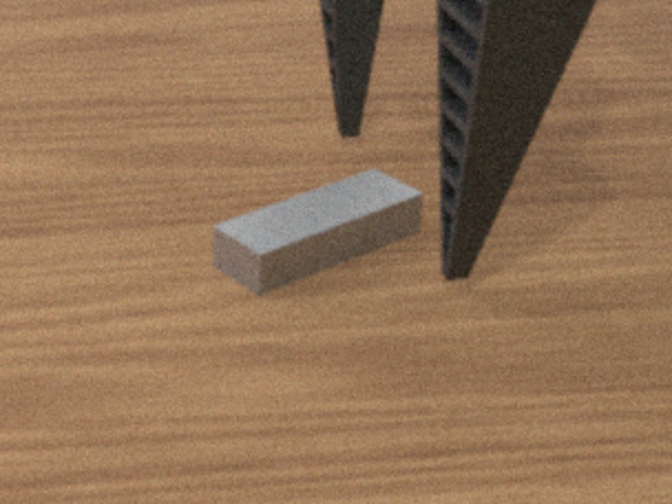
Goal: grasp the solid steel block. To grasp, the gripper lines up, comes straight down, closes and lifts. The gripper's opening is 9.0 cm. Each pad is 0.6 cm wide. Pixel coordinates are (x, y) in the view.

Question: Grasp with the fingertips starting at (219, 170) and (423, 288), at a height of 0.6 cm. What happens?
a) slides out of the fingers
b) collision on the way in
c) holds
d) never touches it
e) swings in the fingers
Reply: c
